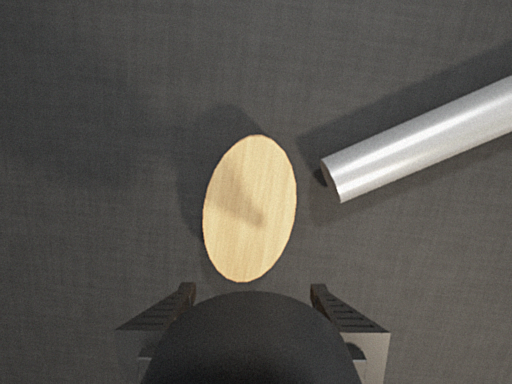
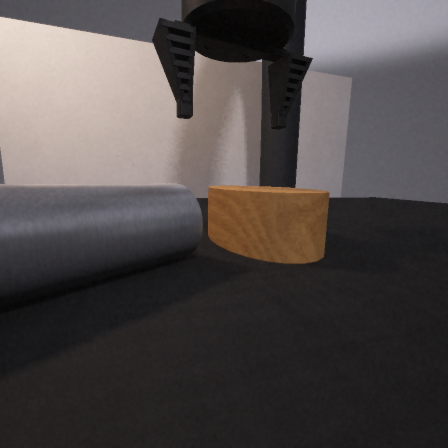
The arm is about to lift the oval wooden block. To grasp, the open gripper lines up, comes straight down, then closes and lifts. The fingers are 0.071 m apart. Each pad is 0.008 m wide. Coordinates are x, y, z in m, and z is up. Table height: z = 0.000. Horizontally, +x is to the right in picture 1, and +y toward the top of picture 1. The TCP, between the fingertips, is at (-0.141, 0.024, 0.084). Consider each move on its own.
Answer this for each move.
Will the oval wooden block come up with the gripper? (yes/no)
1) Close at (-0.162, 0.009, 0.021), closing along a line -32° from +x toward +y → no
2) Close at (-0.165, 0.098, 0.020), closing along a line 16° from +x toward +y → no
